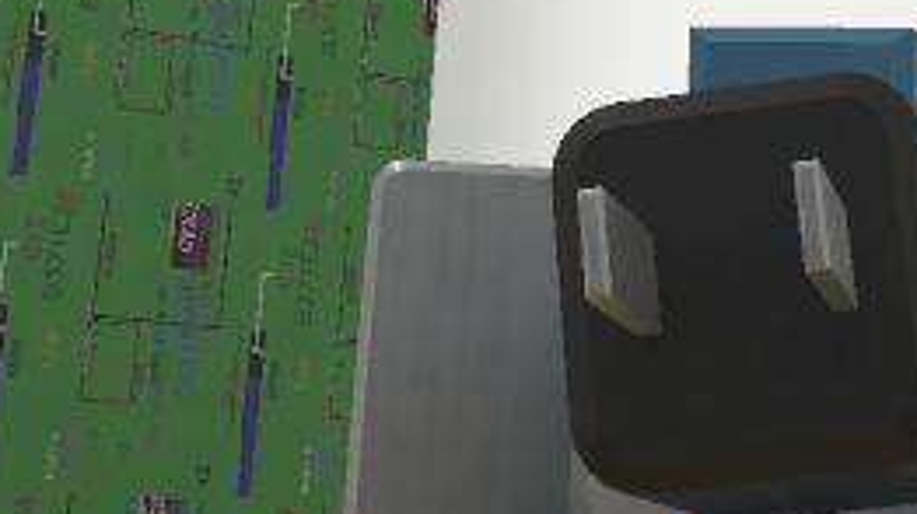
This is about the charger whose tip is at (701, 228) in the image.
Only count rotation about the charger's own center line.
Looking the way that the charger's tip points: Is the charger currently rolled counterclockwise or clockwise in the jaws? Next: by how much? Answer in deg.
Clockwise, 8°
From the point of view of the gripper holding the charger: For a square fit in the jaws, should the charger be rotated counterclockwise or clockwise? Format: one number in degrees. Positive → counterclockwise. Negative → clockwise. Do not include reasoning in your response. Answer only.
8
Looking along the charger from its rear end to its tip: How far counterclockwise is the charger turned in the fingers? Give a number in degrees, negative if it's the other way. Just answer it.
-8
